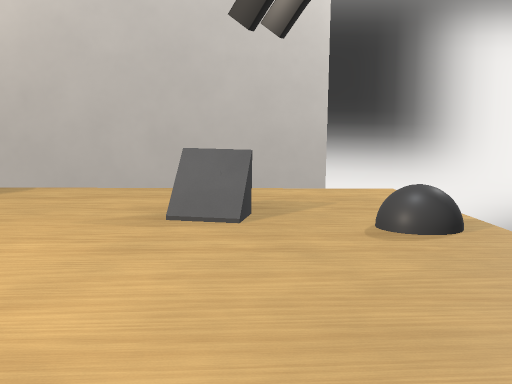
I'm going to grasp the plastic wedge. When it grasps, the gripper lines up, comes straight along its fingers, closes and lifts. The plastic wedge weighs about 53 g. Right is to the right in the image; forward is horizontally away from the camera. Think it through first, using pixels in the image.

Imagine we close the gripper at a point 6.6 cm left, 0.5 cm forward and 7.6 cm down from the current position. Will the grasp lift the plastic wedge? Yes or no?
Open fingertips: [147, 134] and [180, 132]
Their height above the table: 5.6 cm
Way in: clear.
Between the pads: nothing. They close 0.8 cm to the side of it.
Answer: No
